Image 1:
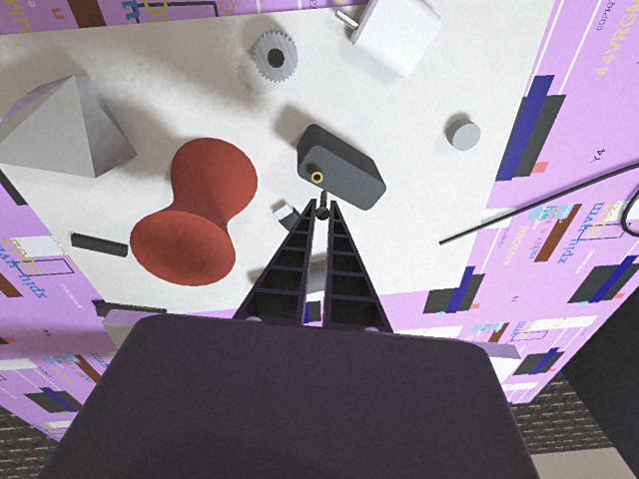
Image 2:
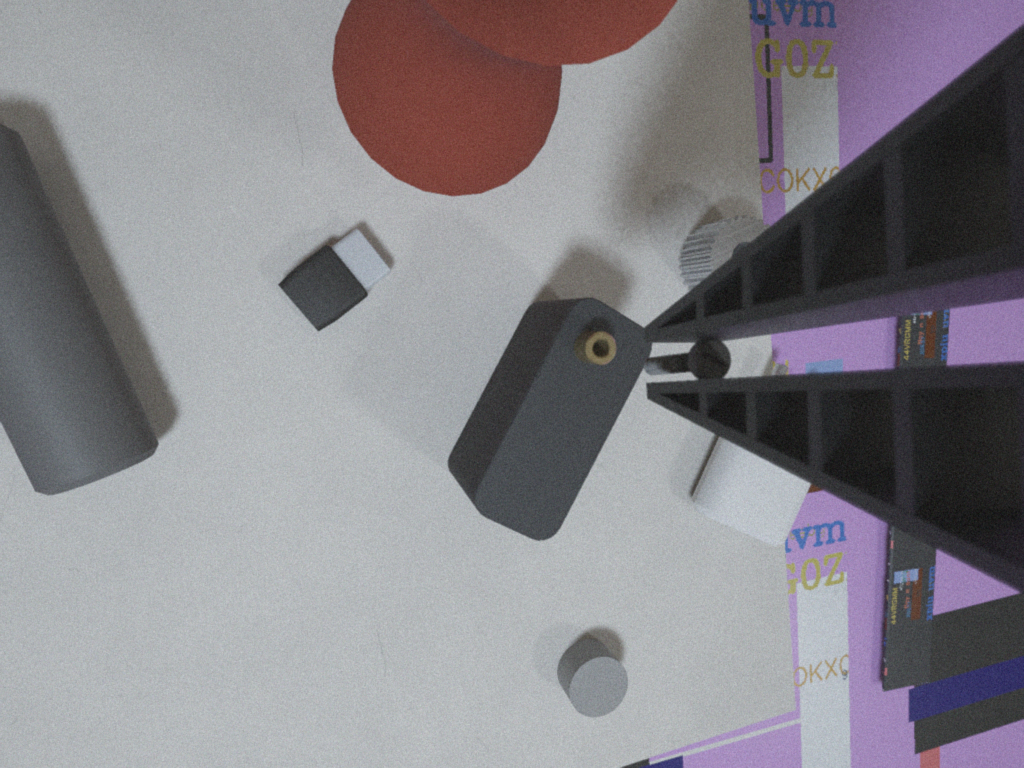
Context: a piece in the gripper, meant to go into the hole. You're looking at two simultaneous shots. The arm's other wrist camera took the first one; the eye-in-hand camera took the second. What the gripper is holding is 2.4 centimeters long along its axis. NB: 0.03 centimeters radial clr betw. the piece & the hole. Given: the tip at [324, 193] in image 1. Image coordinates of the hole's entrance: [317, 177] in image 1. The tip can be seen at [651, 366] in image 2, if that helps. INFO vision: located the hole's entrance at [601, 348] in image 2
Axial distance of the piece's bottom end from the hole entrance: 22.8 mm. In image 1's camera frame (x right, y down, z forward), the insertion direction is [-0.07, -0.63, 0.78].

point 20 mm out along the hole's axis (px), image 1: [319, 193]
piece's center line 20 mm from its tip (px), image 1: [322, 211]
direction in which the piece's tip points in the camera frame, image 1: [0.06, -0.62, 0.79]
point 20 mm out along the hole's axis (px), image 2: [638, 352]
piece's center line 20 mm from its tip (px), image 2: [703, 360]
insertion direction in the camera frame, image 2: [-0.26, -0.10, 0.96]
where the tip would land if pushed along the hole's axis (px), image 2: [608, 359]
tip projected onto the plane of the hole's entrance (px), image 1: [321, 175]

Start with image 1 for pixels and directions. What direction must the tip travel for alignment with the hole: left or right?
left

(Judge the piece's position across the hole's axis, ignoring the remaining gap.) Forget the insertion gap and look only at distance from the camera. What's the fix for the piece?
Move it away from the camera.

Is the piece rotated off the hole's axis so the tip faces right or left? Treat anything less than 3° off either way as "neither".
right

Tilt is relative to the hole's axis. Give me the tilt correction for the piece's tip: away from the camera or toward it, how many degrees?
Toward the camera, 2°

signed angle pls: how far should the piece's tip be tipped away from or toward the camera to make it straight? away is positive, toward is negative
-2°

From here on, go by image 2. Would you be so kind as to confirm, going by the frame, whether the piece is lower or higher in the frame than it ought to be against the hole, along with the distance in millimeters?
Lower, 2.5 mm

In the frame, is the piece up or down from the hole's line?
It's down from the line in the frame.

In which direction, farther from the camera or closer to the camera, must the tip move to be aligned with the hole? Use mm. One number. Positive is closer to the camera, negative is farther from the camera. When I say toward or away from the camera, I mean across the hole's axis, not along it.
2.2

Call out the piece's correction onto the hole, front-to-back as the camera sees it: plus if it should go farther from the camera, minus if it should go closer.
-2.2 mm
